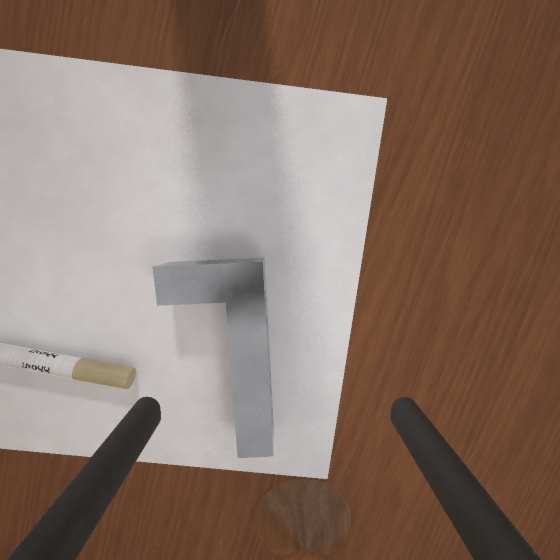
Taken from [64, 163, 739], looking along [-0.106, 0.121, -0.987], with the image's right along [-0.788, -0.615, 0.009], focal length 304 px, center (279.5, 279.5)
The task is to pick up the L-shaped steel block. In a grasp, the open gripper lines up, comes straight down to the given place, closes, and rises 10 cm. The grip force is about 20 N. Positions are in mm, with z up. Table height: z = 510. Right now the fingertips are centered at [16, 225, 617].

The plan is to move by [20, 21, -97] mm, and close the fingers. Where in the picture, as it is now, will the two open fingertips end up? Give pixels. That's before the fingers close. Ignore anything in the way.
[171, 341] and [304, 342]

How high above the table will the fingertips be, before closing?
10 mm

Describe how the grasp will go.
It's held firmly, and lifts cleanly.

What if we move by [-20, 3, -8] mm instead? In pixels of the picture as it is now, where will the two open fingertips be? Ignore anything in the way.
[198, 431] and [412, 431]

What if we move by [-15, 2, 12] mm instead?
[178, 455] and [427, 454]

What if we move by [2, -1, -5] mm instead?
[161, 401] and [383, 402]

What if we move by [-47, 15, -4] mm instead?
[228, 487] and [441, 487]
